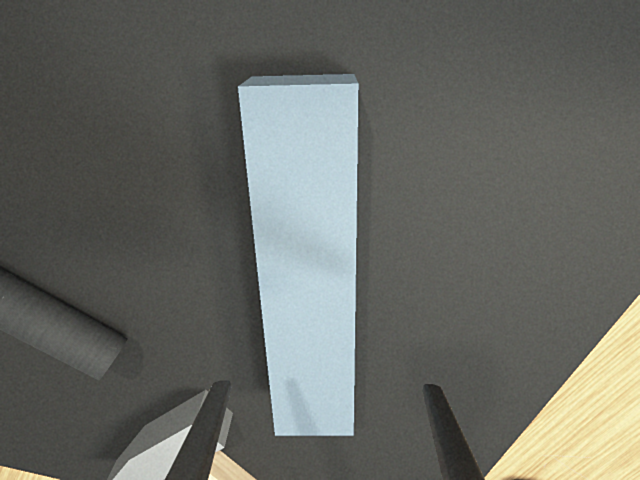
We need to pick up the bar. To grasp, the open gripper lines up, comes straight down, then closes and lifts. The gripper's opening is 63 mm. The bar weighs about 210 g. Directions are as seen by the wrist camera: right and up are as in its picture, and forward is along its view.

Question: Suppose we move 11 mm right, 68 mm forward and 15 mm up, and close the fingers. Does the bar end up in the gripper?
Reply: No

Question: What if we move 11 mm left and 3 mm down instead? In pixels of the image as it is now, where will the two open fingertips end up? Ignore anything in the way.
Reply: (196, 392) and (388, 396)

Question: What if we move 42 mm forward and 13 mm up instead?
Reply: (251, 321) and (399, 323)

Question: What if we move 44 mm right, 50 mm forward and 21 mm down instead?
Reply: (352, 395) and (495, 397)

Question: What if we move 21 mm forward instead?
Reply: (242, 366) and (409, 369)

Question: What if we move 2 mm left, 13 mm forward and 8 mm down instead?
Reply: (233, 396) and (408, 399)

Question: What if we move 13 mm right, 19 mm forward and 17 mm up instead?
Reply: (275, 322) and (444, 325)

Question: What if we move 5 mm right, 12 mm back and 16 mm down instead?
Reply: (238, 451) and (448, 455)
